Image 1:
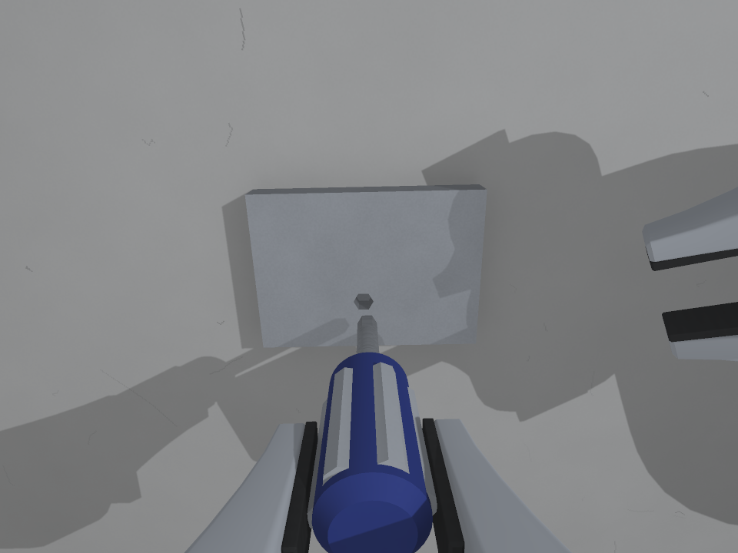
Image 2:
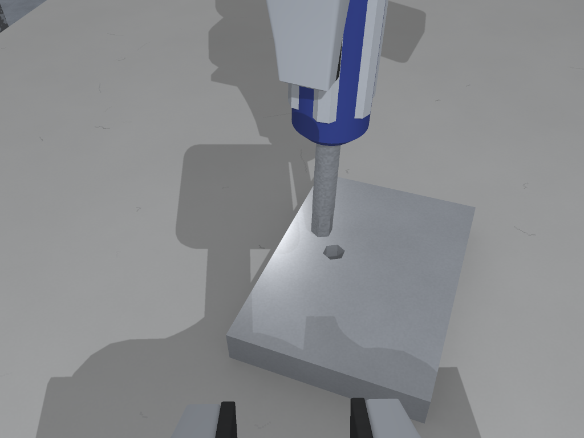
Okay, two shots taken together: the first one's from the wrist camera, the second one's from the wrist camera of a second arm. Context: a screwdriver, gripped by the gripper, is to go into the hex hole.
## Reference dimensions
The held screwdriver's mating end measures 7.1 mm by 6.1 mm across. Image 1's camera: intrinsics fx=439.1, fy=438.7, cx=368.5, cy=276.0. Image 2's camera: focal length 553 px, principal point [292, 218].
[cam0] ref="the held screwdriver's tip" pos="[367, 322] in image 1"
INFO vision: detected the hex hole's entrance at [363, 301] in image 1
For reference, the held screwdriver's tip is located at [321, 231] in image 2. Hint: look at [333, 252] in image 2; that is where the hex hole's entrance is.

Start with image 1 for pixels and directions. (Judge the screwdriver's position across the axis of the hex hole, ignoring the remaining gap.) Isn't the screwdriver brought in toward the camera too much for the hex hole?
No
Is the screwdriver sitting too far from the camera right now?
Yes
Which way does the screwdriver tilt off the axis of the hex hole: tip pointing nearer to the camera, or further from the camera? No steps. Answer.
further
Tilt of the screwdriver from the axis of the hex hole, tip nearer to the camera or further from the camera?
further
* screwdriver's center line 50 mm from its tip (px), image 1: [369, 401]
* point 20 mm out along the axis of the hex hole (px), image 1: [362, 325]
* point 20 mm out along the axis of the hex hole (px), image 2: [335, 207]
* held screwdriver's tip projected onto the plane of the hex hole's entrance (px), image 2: [321, 251]
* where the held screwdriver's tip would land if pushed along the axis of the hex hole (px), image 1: [367, 311]
